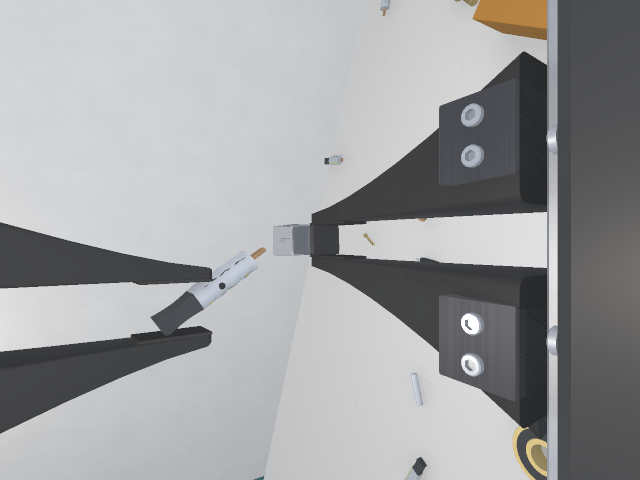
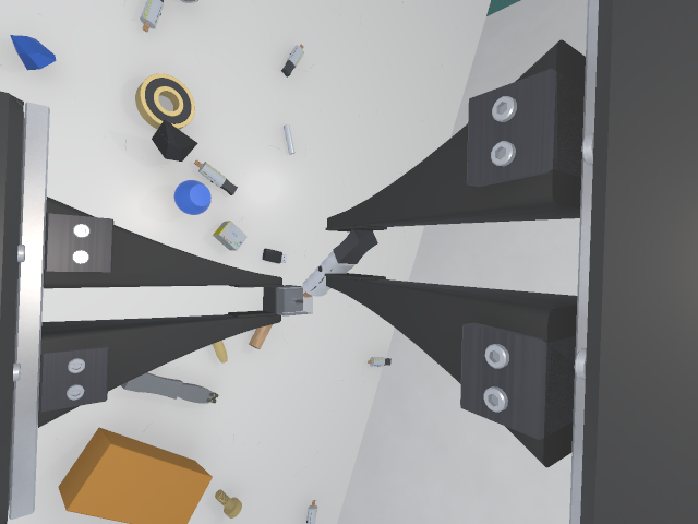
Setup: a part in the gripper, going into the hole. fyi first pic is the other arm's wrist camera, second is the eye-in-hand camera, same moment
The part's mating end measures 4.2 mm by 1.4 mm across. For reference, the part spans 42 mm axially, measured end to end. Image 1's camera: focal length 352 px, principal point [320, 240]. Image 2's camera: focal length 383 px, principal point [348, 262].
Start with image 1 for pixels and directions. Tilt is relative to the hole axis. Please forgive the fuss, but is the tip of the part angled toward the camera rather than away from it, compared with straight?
Yes
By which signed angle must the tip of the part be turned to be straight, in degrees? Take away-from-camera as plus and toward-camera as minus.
+4°
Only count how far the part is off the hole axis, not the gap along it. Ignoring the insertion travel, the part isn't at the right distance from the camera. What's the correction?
Move it farther from the camera.
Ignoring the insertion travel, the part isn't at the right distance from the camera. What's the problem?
It's too close to the camera.
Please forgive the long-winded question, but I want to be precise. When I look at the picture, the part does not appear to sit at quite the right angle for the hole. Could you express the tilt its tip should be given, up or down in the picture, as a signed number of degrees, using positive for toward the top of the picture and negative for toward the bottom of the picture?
-34°
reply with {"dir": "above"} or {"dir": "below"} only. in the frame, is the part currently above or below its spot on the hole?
{"dir": "below"}
